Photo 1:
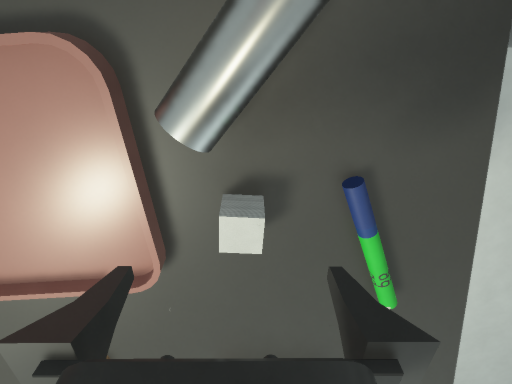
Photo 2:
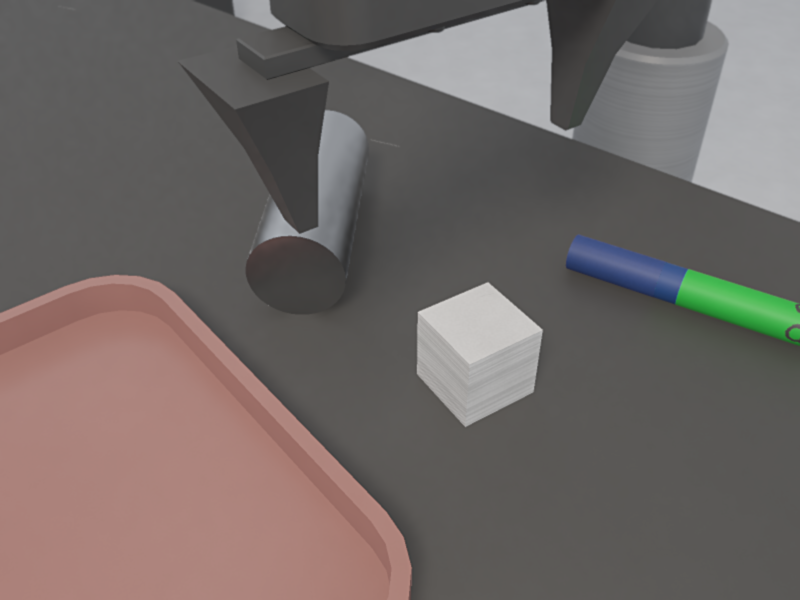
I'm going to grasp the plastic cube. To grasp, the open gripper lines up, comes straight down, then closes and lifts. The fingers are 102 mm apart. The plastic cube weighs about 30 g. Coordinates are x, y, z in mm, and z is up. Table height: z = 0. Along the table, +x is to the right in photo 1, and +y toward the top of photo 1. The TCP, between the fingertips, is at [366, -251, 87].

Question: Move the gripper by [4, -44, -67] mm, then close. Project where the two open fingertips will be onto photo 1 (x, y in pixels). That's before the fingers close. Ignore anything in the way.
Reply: [179, 252] and [307, 252]

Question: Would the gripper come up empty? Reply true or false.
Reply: true
